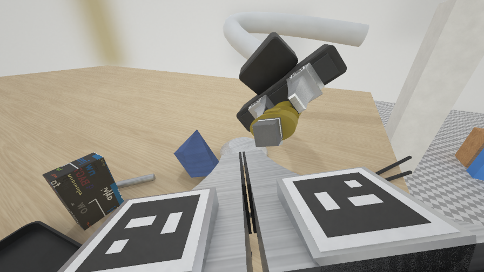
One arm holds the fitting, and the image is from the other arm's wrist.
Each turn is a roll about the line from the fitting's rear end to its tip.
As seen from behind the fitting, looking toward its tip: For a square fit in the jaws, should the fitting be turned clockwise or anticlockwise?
clockwise
